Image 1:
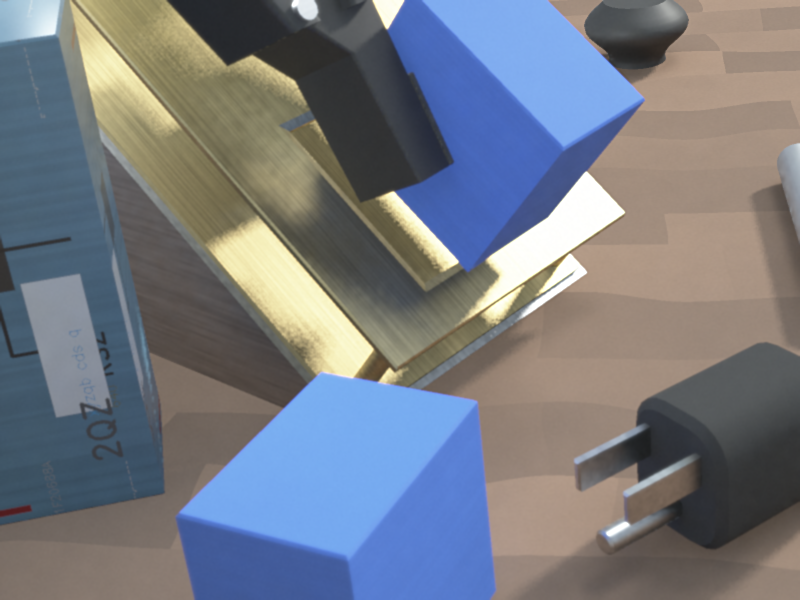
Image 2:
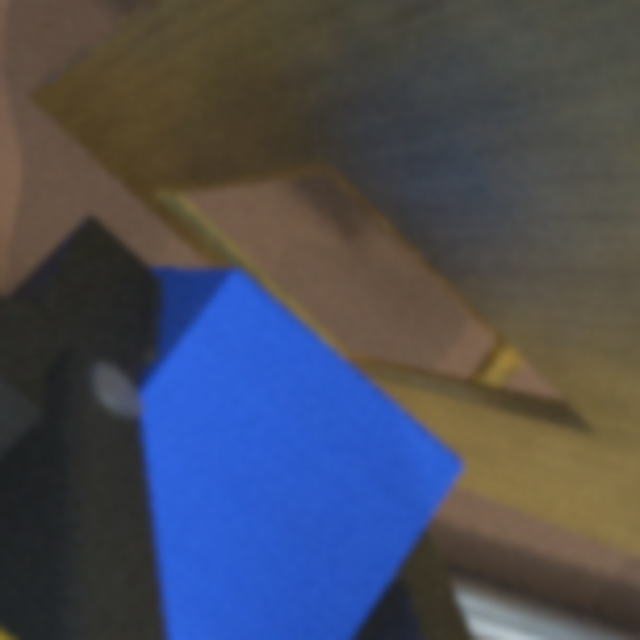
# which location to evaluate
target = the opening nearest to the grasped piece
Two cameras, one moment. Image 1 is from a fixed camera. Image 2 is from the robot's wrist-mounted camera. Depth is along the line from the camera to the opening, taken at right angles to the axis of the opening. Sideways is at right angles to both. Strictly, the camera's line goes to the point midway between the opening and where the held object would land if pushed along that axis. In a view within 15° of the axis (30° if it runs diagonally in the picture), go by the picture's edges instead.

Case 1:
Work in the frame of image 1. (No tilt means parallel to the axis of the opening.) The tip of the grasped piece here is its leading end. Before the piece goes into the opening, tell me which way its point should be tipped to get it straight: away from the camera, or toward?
Away
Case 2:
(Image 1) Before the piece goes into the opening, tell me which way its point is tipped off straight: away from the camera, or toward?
Toward
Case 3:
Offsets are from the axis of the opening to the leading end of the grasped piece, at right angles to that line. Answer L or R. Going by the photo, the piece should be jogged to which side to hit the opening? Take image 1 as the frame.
L
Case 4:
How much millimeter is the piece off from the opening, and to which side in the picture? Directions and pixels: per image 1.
6.0 mm to the right
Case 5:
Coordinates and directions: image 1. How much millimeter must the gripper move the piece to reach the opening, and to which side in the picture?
6.0 mm to the left
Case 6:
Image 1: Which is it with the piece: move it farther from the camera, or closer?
Move it farther from the camera, 2.0 mm.
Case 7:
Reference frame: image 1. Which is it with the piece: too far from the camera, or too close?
Too close to the camera, 2.0 mm.
